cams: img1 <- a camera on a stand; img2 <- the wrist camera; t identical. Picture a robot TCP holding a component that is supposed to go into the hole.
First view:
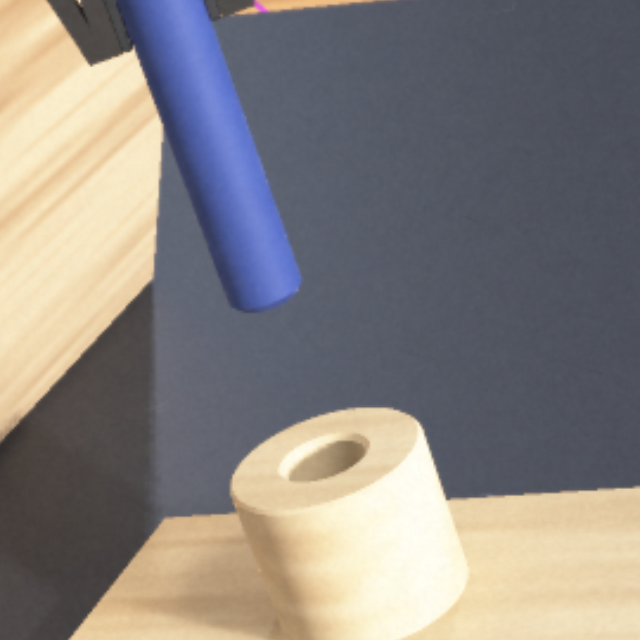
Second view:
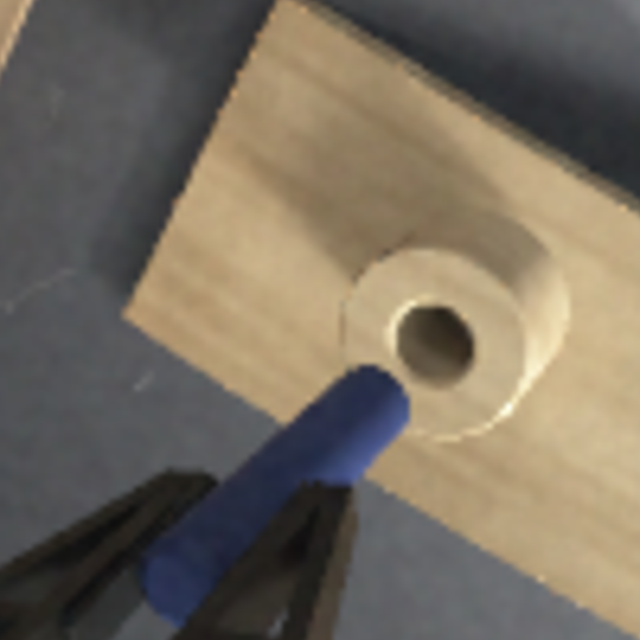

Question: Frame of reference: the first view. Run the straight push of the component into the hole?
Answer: Yes. It's lined up and straight, so slide it straight in.
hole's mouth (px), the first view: (324, 456)
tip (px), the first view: (268, 299)
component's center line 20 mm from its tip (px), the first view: (204, 123)
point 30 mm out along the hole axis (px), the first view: (234, 206)
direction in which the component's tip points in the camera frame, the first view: [0.34, 0.86, 0.37]
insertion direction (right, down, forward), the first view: [0.34, 0.87, 0.37]
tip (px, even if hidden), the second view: (375, 400)
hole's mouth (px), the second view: (432, 344)
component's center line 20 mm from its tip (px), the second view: (303, 469)
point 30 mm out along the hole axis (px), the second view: (338, 435)
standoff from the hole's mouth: 19 mm
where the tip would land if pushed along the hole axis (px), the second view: (432, 344)
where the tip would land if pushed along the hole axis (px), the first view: (324, 457)
